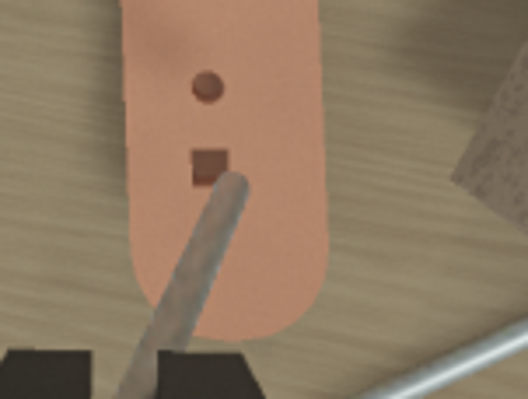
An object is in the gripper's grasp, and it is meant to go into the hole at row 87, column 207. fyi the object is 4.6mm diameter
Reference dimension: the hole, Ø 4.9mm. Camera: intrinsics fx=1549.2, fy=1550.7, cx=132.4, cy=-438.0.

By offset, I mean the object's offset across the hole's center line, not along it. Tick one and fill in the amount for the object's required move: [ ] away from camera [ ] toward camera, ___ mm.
Toward camera, 3.0 mm

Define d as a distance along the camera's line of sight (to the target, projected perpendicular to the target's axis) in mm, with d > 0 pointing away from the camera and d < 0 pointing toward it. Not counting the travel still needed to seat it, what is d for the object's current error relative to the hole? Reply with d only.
3.0

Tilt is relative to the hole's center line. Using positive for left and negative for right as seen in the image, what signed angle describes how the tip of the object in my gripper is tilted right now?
-8°

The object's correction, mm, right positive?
-4.5 mm

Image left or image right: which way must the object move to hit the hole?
Image left

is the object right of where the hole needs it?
yes
